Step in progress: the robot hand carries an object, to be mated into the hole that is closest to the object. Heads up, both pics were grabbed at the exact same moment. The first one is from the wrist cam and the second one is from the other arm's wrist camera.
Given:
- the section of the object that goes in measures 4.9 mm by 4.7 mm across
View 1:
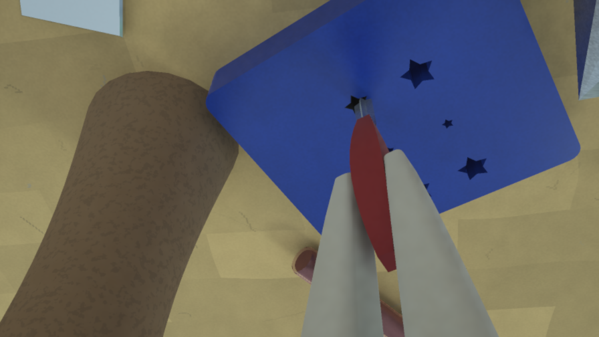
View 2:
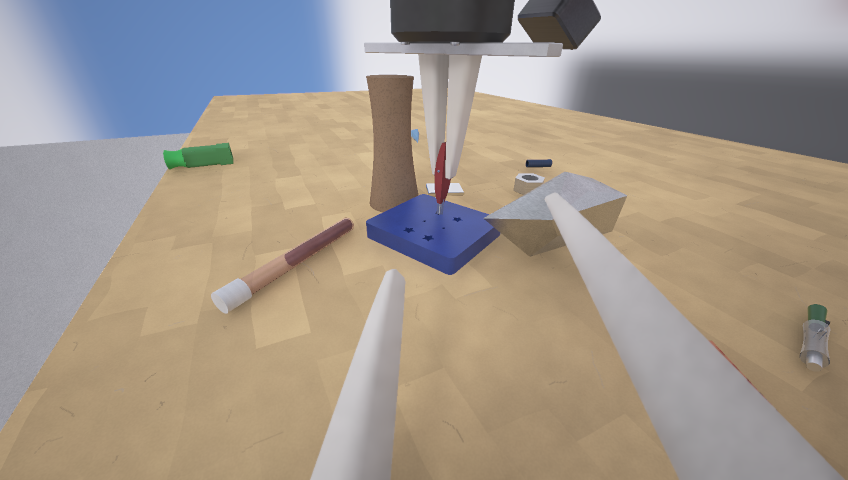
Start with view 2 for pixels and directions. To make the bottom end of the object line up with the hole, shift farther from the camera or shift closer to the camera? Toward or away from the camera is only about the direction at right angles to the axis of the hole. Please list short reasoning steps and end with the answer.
View 2: leading end at x=439, y=213, hole at x=438, y=213
View 1: leading end at x=364, y=104, hole at x=357, y=104
Let g be the gap along the axis, d the offset away from view 2's camera, and s the offset to the right in view 2
s ≈ 0.9 mm
In view 2 it looks -0.4 mm out along the axis: 0.9 g + 0.44 d = -0.4
In view 1 it looks 1.7 mm across the axis (right is positive): -0.87 d + 0.49 s = 1.7
Solving: g = 0.3 mm, d = -1.4 mm
Answer: Farther
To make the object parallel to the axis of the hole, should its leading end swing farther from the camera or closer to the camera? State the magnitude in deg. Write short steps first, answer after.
If it were straight, the object would be seen about 64° from end-on
It's seen about 63° from end-on
Its rear end leans 64 - 63 = 1° closer to the camera, so its leading end points farther from the camera
Answer: Closer, 1°
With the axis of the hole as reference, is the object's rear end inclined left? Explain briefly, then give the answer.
Leading end at x=439, y=213
50 mm back along its center line: x=445, y=148
If it were straight, that would be at x=442, y=147
The difference has a component of 2.9 px right
At about 1.46 px/mm, that's 2.9 / 1.46 = 2.0 mm
Its rear end leans asin(2.0 / 50) = 2° that way, so its leading end points left
Answer: No
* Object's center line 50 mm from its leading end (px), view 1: x=388, y=246
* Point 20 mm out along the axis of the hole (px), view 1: x=361, y=152
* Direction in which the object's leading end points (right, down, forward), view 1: [0.00, -0.61, 0.79]
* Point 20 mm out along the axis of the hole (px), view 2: x=439, y=188
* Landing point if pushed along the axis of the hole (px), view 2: x=439, y=213
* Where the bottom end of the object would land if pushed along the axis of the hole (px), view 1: x=364, y=104
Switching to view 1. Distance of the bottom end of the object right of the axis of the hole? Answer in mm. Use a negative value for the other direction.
1.7
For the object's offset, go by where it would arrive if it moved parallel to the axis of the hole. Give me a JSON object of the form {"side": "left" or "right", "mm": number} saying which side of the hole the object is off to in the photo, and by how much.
{"side": "right", "mm": 1.7}
